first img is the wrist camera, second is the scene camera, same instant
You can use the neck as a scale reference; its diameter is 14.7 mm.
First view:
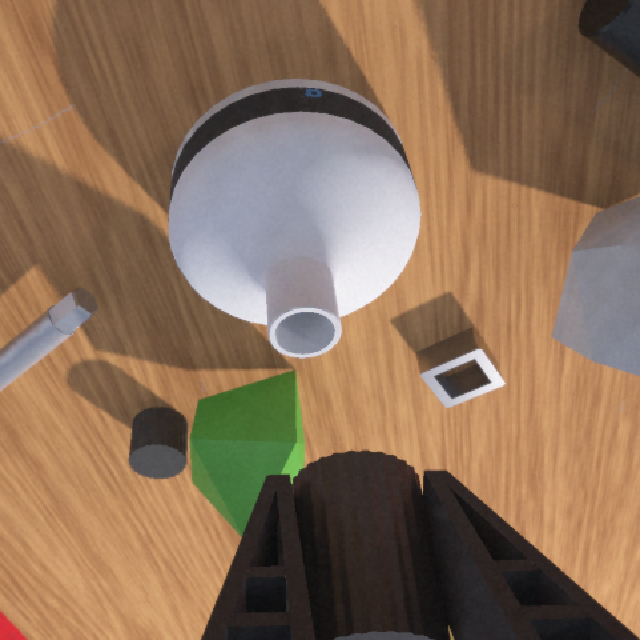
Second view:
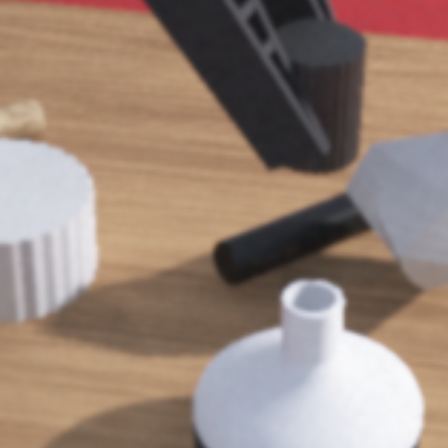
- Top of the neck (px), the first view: (304, 333)
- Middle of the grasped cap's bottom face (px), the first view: (354, 488)
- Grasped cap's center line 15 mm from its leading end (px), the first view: (365, 575)
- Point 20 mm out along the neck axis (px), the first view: (313, 411)
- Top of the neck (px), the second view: (312, 298)
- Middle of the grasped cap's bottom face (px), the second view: (313, 149)
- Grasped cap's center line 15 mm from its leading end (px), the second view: (316, 93)
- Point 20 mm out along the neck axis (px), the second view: (315, 229)
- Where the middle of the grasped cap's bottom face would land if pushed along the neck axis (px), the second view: (308, 284)
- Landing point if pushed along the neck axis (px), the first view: (330, 322)
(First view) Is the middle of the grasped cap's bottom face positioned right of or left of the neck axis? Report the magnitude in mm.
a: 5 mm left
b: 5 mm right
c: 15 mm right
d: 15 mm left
b
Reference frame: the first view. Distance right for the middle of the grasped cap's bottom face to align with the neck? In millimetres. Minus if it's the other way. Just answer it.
-5
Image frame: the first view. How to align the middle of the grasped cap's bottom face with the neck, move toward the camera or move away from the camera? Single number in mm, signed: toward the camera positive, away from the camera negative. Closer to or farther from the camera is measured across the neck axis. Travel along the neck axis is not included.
-2
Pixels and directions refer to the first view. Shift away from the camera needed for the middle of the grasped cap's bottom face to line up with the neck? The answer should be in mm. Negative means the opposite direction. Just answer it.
+2
